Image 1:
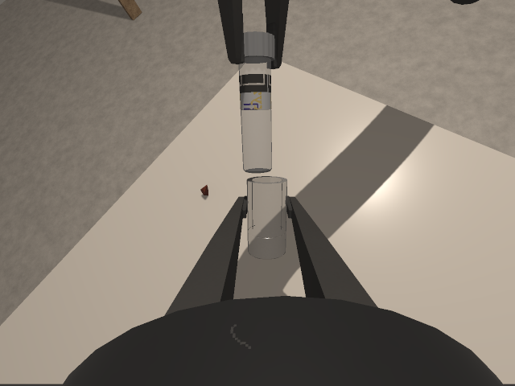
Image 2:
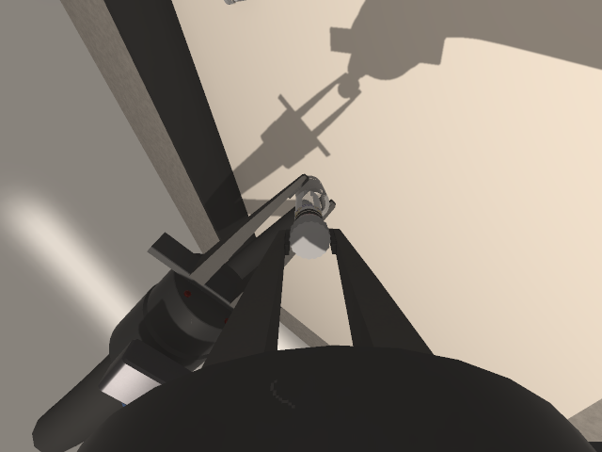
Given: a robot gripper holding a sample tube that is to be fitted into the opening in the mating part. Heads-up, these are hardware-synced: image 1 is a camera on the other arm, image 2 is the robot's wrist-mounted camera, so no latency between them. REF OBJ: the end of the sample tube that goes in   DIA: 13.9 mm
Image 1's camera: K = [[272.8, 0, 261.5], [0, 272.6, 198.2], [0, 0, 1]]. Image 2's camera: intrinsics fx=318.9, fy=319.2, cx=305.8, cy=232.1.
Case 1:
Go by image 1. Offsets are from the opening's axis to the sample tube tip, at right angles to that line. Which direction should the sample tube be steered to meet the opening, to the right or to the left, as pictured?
It should be steered to the right.
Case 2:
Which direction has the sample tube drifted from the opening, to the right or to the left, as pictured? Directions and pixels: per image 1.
It has drifted to the left.
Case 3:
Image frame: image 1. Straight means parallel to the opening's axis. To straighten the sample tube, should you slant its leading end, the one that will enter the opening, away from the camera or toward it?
toward
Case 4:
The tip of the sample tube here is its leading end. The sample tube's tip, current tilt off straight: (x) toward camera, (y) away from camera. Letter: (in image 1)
y
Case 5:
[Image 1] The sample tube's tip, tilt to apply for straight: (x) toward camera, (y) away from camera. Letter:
x
